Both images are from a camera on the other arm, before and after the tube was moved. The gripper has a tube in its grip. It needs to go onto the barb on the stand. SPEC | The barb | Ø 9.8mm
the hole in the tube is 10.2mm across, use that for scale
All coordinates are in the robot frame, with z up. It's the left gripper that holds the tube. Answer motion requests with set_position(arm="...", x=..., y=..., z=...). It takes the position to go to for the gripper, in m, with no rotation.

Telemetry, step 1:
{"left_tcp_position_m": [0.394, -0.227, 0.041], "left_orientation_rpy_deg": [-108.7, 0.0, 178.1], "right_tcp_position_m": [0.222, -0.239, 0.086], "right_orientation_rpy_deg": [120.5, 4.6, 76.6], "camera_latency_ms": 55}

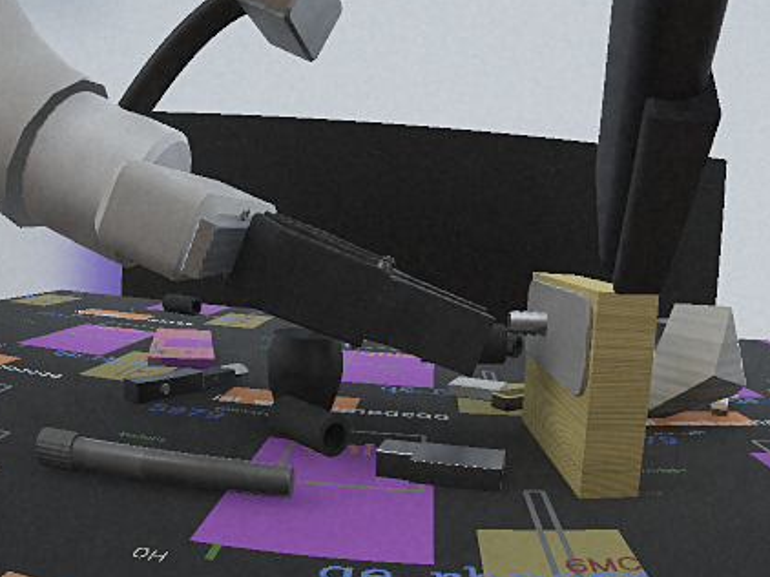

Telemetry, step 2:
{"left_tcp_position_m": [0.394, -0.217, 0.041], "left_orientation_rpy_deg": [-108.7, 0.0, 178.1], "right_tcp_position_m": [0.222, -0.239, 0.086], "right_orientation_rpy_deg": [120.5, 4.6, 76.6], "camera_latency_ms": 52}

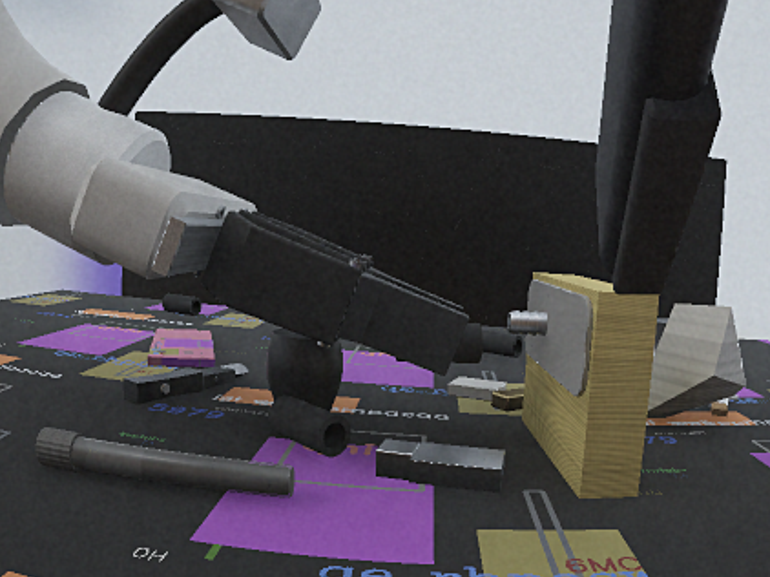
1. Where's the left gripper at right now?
[0.394, -0.217, 0.041]

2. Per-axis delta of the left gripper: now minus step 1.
[0.000, 0.010, 0.000]

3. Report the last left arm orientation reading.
[-108.7, 0.0, 178.1]
